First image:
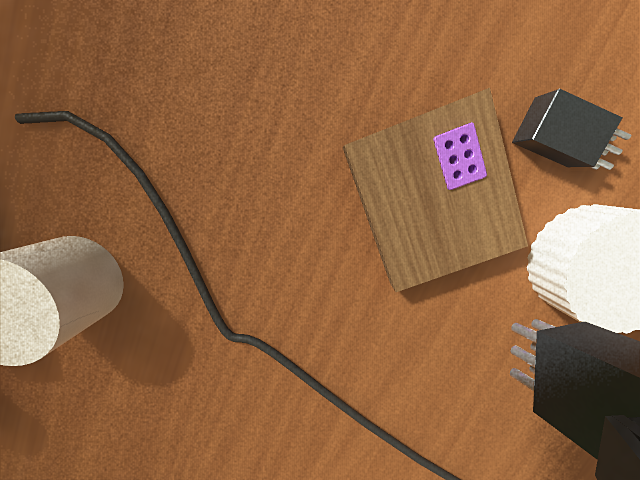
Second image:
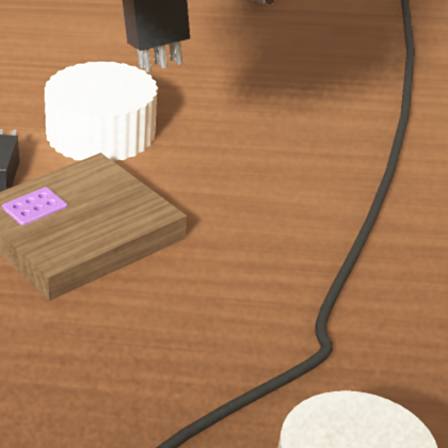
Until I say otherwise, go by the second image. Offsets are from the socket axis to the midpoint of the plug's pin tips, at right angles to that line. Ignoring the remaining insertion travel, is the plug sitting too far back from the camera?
Yes.
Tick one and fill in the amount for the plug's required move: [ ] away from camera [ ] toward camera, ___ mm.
Toward camera, 7.7 mm
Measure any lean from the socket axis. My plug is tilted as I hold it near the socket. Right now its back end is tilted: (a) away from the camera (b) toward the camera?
a
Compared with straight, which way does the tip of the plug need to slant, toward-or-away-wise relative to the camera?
Away from the camera
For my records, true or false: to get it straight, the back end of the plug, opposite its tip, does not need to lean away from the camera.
True
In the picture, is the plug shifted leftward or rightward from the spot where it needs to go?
It's shifted rightward.
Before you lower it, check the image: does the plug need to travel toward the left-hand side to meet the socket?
Yes
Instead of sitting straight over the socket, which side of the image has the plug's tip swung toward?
Right
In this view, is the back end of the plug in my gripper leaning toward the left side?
Yes
